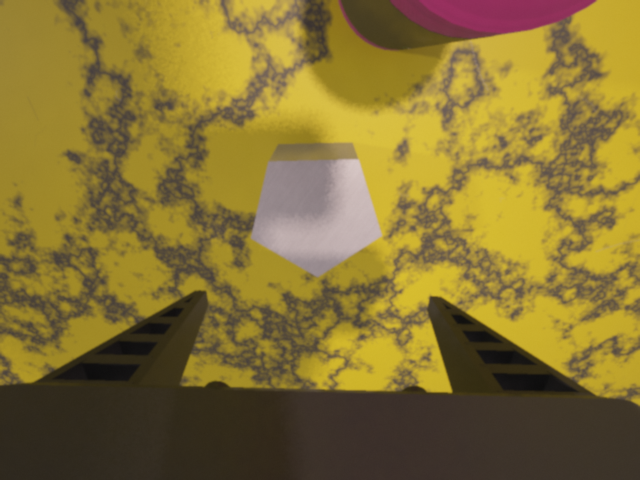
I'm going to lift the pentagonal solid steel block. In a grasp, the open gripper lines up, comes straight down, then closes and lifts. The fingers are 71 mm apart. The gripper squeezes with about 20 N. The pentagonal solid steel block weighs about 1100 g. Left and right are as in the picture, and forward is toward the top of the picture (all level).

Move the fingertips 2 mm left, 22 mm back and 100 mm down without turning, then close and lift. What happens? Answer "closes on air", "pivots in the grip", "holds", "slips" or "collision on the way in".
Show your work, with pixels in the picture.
Open fingertips: [257, 227] and [375, 230]
Their height above the table: 24 mm
Way in: a finger hits the pentagonal solid steel block at [251, 235].
Answer: collision on the way in

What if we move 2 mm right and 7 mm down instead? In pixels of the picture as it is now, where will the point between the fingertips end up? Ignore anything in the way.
[323, 287]

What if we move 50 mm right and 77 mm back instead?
[438, 449]

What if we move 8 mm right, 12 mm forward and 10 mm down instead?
[342, 254]

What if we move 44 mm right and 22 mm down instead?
[435, 266]
